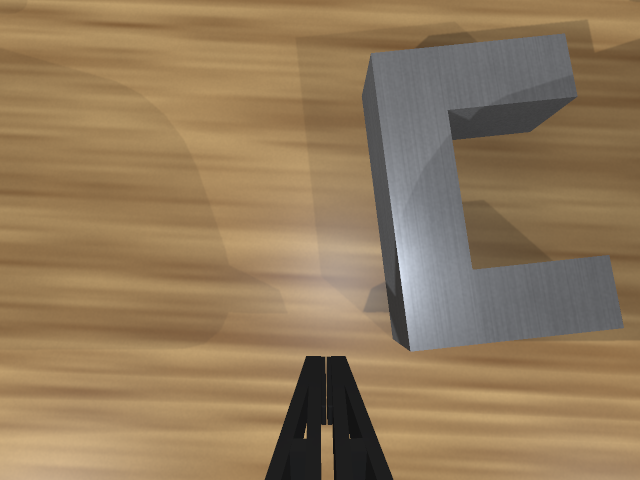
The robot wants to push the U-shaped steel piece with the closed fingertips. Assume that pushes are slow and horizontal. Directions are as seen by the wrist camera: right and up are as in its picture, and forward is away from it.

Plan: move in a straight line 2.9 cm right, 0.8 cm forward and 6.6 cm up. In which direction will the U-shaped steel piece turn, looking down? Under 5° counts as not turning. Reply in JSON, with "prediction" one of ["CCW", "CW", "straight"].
{"prediction": "CW"}
